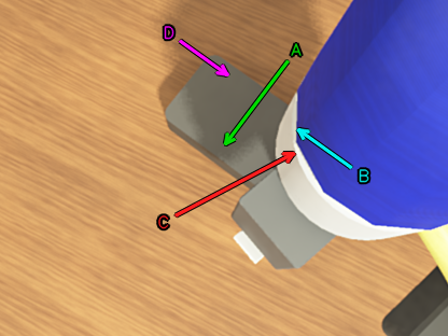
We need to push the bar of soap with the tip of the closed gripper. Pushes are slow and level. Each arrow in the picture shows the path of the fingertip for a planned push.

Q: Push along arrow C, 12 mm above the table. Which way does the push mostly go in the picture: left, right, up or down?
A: right

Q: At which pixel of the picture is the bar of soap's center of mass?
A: (238, 125)

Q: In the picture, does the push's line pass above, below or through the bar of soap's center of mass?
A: Below it

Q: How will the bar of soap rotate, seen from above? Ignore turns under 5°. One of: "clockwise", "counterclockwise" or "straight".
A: counterclockwise
